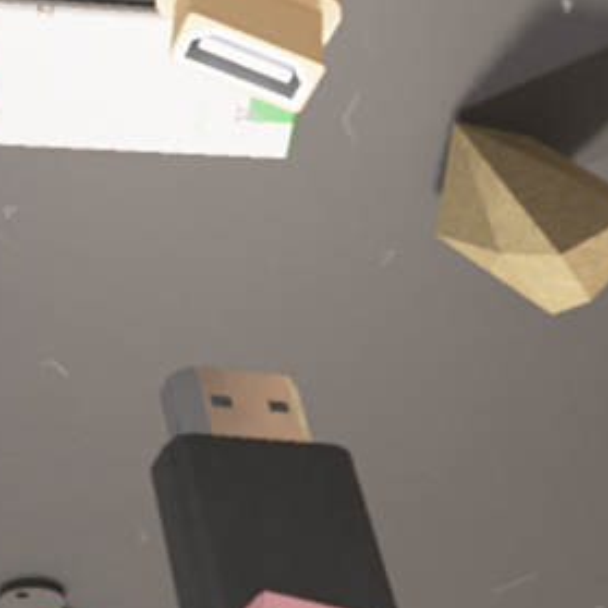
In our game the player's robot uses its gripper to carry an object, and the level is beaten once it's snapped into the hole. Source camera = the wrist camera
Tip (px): (232, 382)
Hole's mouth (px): (246, 64)
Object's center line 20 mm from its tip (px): (277, 557)
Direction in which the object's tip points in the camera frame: [-0.22, -0.85, 0.47]
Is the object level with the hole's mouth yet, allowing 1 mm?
No
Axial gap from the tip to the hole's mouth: 44.9 mm
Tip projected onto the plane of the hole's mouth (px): (247, 76)
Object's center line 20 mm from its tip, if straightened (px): (223, 559)
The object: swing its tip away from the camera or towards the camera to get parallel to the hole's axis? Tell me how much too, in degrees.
Away, 1°
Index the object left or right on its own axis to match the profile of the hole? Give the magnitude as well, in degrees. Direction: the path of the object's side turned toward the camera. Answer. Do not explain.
0°
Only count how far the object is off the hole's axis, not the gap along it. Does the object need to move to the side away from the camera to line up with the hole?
No
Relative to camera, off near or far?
Far
